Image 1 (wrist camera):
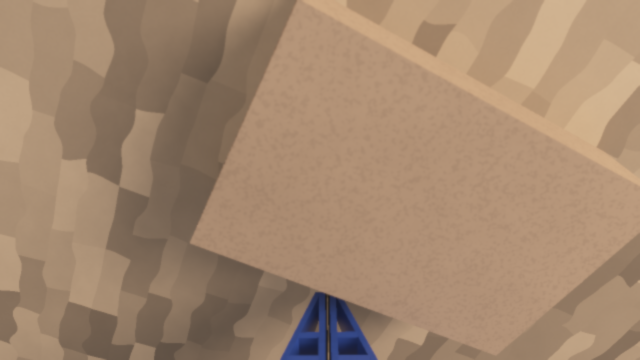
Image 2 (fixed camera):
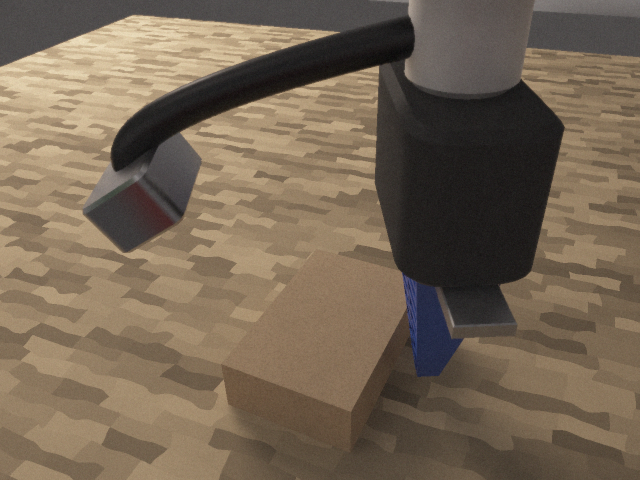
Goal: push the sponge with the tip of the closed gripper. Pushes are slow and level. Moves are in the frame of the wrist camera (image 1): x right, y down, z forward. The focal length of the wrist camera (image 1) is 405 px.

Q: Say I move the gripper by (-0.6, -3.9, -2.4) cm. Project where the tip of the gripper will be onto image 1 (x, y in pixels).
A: (307, 192)

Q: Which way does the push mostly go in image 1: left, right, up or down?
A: up

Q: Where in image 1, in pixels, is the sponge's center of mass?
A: (412, 193)

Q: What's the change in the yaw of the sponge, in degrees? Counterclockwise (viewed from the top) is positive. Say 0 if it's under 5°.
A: -27

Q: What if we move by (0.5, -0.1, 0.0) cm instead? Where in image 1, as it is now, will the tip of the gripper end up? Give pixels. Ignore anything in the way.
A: (341, 299)

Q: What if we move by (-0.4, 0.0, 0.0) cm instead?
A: (315, 302)
